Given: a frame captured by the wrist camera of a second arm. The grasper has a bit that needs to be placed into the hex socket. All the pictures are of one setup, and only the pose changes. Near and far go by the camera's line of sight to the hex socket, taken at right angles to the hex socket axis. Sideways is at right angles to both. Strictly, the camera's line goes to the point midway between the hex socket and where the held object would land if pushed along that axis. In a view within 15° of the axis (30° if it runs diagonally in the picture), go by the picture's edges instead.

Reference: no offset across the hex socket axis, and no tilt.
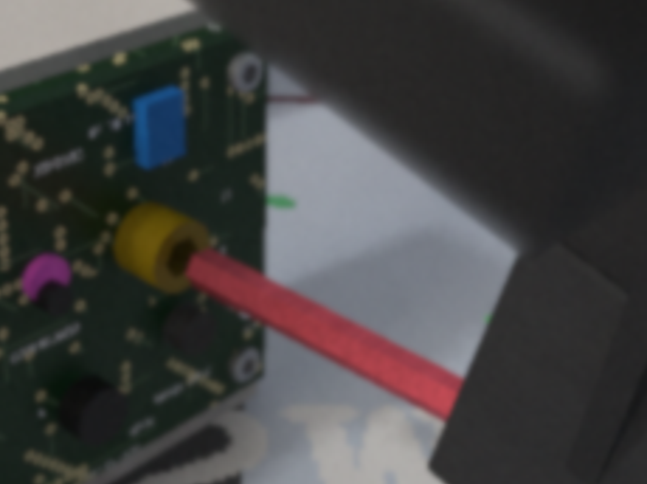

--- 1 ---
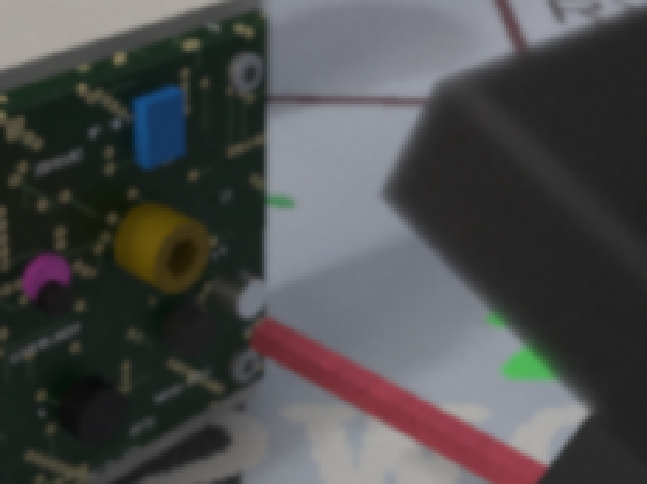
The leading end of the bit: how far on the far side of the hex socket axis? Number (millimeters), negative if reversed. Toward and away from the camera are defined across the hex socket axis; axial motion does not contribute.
8.8

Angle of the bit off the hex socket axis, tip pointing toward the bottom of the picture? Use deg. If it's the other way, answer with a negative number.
0

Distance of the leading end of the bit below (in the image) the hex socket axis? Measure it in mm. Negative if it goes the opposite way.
3.4

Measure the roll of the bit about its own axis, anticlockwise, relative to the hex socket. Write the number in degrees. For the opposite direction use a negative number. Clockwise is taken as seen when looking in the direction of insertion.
15
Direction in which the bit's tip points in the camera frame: [-0.75, -0.33, 0.57]

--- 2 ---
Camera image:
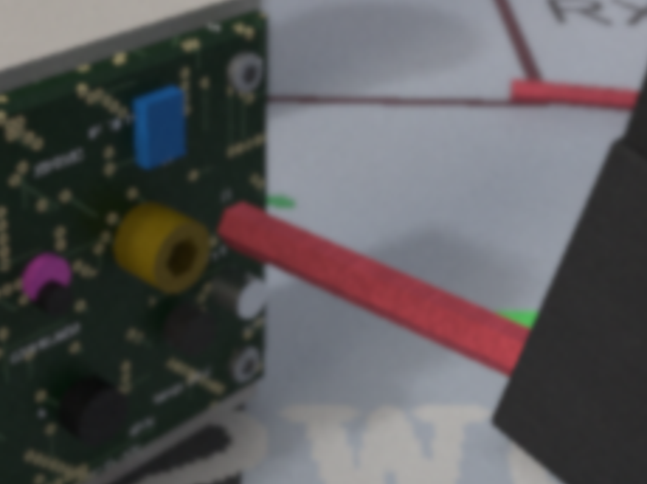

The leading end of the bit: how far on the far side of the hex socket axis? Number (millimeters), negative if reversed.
-9.4

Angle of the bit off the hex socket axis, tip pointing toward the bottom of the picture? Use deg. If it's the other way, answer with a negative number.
1

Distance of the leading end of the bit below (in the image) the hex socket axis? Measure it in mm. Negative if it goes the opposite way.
-5.7

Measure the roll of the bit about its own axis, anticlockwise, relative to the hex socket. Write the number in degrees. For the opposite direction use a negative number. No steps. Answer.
2
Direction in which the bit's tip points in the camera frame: [-0.75, -0.29, 0.60]

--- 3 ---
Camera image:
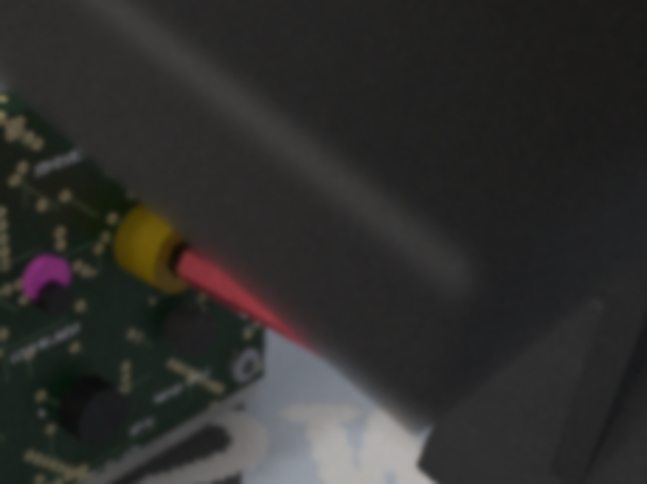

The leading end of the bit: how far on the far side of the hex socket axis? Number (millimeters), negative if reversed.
0.1

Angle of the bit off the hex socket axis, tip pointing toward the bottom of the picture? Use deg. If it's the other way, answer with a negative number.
0

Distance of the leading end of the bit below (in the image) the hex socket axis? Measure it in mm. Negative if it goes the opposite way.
0.1

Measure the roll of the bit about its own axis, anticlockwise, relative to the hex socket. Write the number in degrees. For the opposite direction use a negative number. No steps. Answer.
0
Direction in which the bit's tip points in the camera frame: [-0.76, -0.33, 0.56]

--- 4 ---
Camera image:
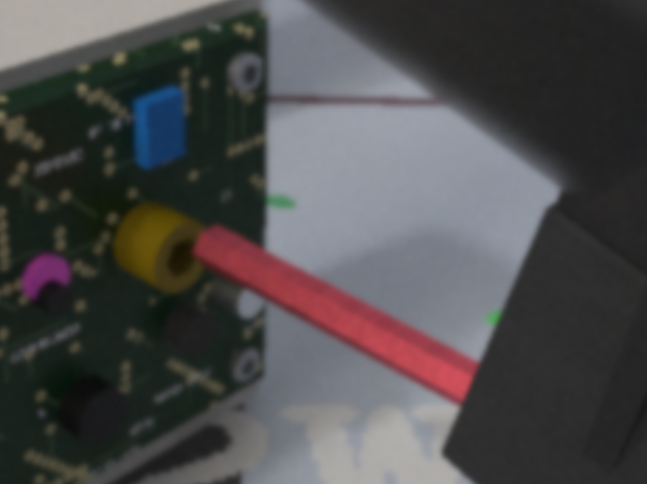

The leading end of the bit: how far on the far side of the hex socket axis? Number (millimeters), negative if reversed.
-2.3

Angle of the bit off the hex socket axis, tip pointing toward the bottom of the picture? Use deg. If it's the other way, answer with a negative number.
-1

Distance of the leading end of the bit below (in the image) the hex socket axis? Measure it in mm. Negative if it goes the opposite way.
-2.6

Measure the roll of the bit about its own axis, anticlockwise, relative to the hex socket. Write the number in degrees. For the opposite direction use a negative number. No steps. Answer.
0
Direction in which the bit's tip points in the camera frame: [-0.76, -0.35, 0.55]

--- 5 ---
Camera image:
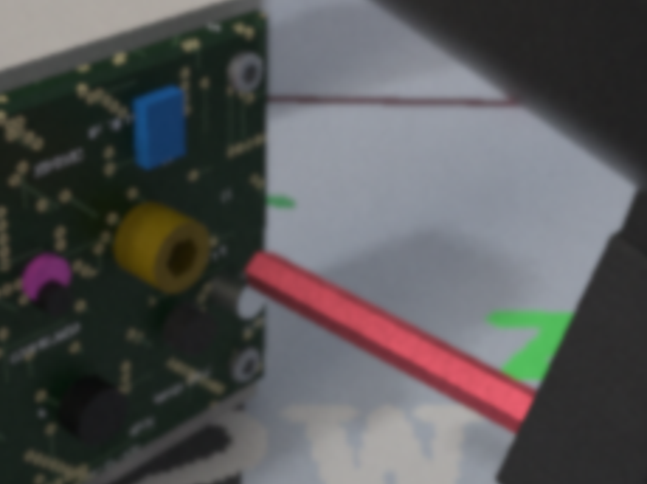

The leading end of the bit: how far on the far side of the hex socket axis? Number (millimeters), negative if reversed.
1.6

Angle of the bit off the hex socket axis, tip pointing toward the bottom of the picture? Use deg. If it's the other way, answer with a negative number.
-1

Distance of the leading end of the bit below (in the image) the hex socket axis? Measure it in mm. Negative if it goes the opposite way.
-2.8

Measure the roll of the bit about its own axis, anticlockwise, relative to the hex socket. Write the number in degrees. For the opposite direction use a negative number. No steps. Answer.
-18
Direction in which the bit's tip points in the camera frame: [-0.74, -0.34, 0.58]

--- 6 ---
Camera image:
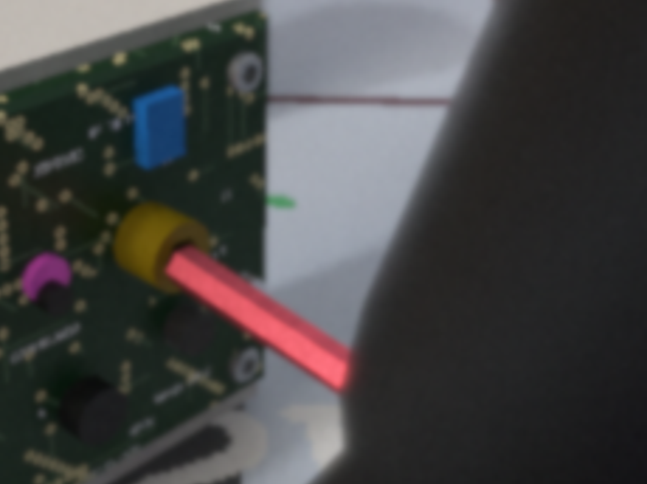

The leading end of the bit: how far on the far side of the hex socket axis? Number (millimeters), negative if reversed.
-0.8

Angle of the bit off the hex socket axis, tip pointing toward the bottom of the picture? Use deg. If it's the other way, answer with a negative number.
-5

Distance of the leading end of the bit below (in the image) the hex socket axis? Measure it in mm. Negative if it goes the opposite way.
0.7

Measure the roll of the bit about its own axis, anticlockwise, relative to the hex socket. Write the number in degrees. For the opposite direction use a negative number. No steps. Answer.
-2
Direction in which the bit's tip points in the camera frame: [-0.78, -0.45, 0.45]

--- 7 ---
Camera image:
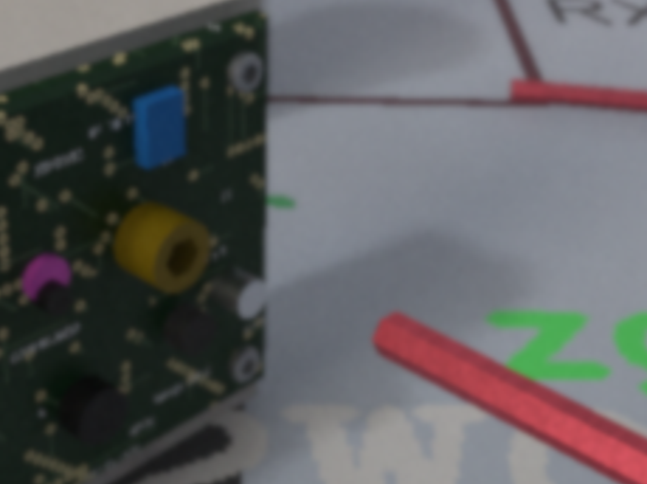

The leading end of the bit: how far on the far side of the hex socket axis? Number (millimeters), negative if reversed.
-2.4

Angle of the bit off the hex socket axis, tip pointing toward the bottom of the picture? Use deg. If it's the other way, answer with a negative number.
-1

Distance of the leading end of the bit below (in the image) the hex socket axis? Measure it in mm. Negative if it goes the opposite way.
-2.9

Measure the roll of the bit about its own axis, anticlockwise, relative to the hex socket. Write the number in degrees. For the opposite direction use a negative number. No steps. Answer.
-3
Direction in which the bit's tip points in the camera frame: [-0.75, -0.33, 0.58]
